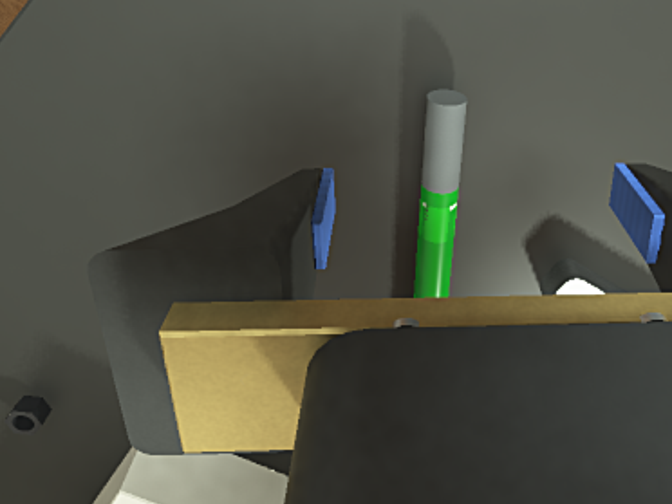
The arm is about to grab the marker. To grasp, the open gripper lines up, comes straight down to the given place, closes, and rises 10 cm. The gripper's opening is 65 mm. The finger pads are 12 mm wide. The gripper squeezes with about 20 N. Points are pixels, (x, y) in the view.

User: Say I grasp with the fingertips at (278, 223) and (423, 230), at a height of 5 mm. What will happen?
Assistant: A finger hits the marker on the way in.
